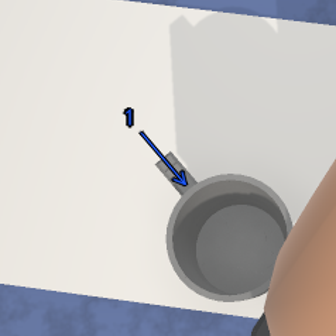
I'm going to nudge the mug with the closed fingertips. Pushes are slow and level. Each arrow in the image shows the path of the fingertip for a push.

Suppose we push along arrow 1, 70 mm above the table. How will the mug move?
It slides along with almost no turn.
